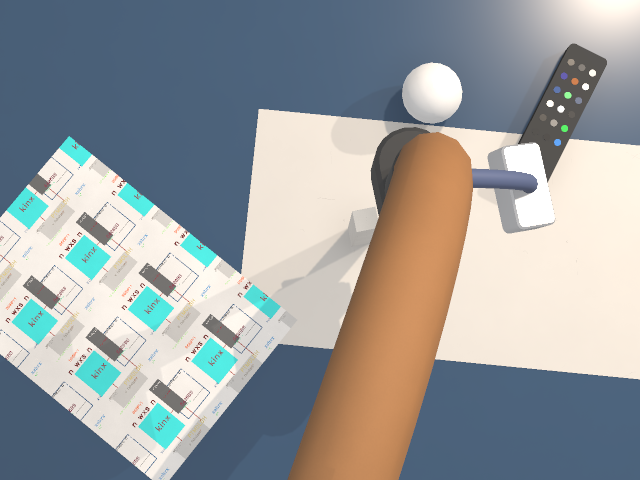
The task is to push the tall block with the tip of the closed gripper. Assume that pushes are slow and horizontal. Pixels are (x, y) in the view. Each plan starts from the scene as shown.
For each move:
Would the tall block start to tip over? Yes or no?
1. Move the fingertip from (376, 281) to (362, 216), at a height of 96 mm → Yes
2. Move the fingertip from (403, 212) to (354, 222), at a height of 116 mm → Yes
